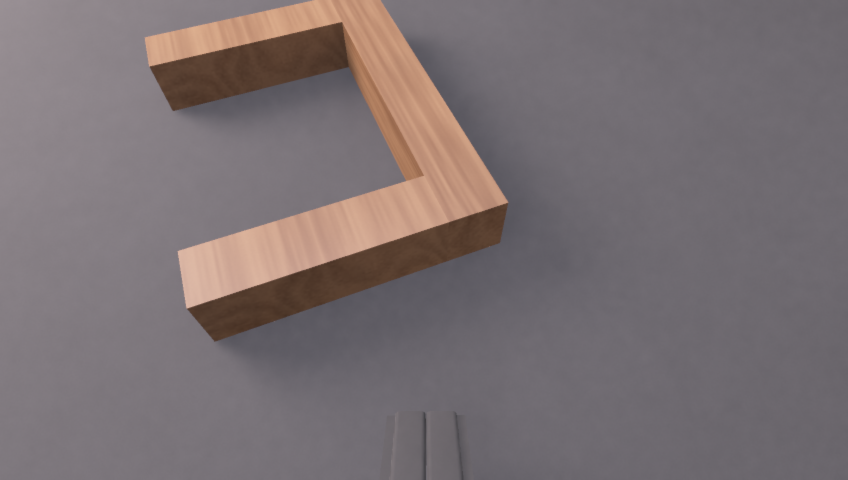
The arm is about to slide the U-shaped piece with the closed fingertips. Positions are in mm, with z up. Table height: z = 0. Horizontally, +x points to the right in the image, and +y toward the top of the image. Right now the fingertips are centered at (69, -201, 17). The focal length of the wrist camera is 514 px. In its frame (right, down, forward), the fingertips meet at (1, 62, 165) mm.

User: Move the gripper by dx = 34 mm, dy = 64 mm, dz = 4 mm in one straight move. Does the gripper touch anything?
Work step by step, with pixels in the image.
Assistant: Path of the gripper's tip: (426, 434) to (514, 260)
Height above the table: 17 mm to 21 mm
Nothing is in the way.
Answer: No.
